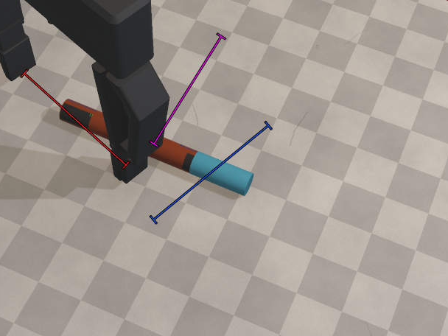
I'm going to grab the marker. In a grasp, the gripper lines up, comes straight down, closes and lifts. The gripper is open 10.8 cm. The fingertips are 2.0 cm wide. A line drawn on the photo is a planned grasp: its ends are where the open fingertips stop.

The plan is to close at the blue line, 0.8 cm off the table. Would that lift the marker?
Yes.
